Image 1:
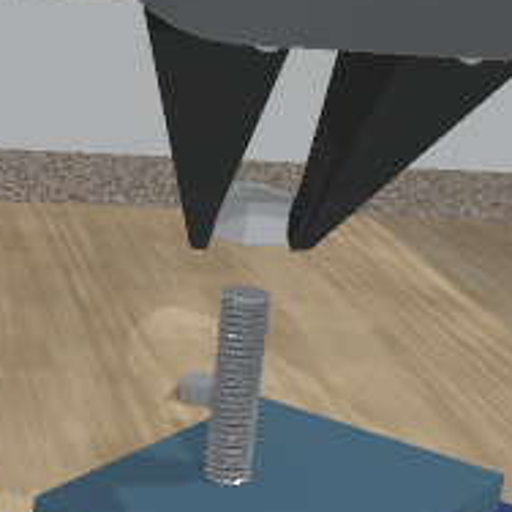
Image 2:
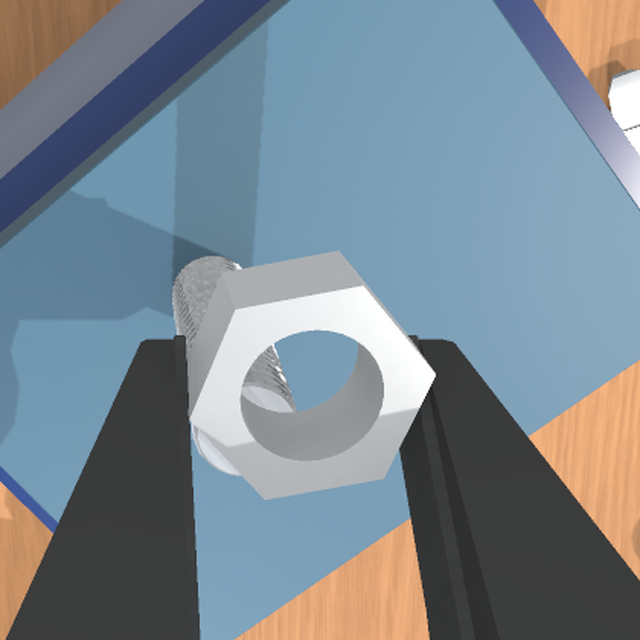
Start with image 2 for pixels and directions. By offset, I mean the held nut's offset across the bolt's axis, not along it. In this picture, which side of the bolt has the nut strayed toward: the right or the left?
It has strayed toward the right.

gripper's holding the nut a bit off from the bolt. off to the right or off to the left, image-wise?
to the right

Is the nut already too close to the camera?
Yes

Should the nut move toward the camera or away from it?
away
